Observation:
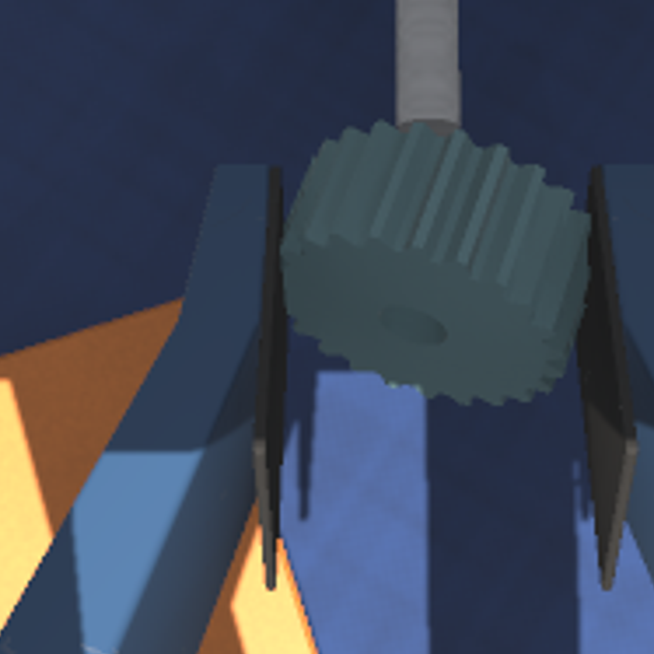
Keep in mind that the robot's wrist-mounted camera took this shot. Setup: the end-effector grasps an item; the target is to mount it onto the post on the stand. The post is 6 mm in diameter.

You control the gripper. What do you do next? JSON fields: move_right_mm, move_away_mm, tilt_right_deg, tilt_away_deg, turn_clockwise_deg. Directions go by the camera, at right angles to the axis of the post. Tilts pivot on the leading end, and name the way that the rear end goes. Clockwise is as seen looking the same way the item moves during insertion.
{"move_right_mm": -2.3, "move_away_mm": -0.6, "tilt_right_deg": 18, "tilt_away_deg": 16, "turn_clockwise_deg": 0}
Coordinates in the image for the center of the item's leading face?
x=453, y=216
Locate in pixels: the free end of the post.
x=428, y=128
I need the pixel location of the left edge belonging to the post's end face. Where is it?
x=396, y=129
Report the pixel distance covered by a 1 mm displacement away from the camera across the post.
3.5
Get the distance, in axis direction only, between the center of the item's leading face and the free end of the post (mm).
8.5
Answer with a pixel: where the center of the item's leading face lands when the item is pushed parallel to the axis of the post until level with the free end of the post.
x=452, y=130
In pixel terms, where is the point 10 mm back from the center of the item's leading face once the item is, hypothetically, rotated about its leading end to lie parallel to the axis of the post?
x=454, y=319
